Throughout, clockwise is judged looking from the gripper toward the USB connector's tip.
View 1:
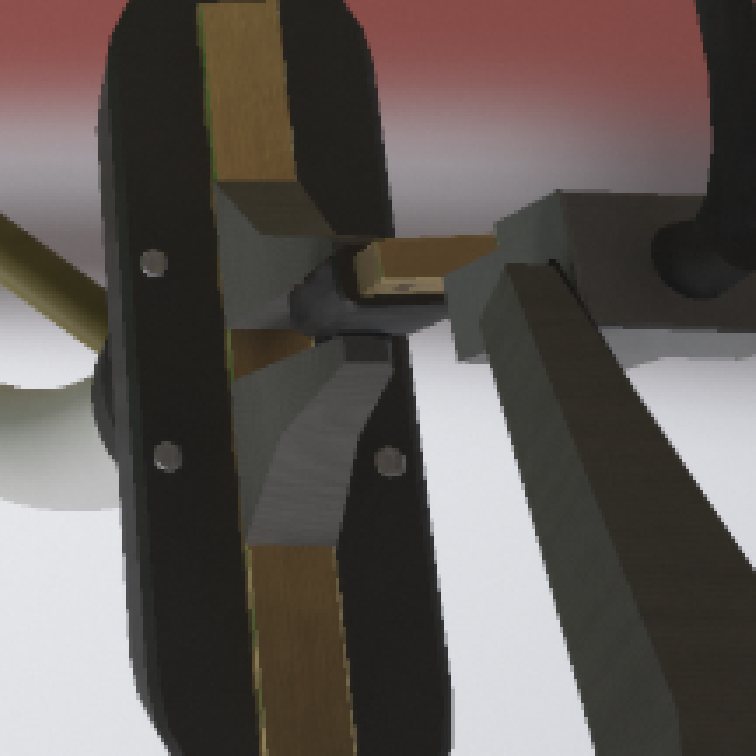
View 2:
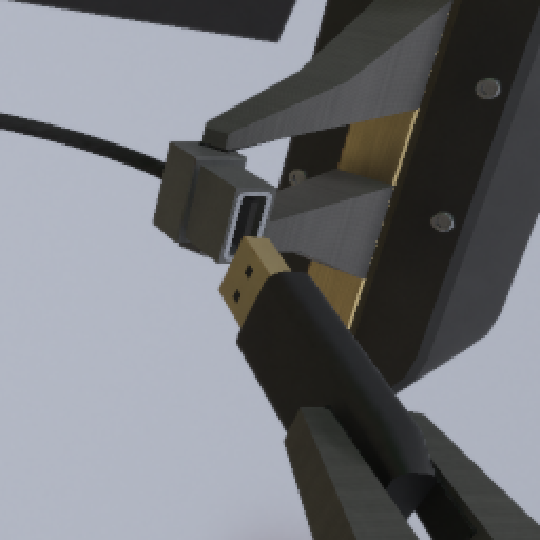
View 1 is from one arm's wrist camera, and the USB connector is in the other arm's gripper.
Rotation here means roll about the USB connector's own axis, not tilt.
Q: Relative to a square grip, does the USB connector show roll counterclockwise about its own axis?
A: no
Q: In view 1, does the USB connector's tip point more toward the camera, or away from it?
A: toward
